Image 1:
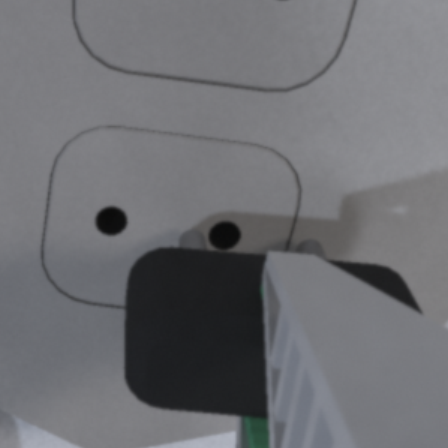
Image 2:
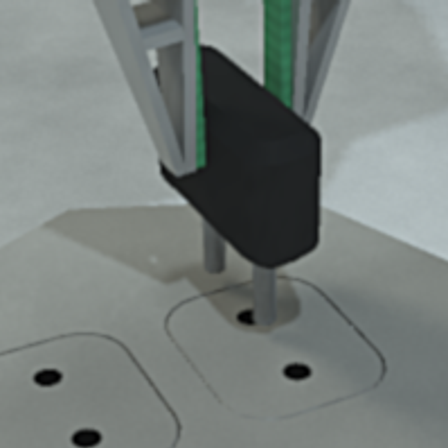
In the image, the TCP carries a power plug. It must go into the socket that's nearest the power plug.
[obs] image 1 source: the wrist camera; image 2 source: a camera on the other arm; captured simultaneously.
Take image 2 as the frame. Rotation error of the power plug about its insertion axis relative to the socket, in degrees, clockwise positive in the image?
-4

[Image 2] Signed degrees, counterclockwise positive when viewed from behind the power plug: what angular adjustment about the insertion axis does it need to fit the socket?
-4

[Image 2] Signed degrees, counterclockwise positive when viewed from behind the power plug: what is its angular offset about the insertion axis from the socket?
+4

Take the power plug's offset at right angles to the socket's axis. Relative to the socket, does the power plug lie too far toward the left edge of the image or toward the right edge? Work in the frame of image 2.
It lies too far toward the left edge.

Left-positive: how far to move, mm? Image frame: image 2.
-6.4 mm

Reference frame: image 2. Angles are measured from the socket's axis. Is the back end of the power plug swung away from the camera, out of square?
No

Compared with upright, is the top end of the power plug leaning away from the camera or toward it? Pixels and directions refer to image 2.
toward

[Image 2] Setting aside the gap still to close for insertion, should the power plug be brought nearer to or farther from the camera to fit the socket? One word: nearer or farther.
nearer

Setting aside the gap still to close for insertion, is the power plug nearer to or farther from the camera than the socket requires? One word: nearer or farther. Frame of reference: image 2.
farther
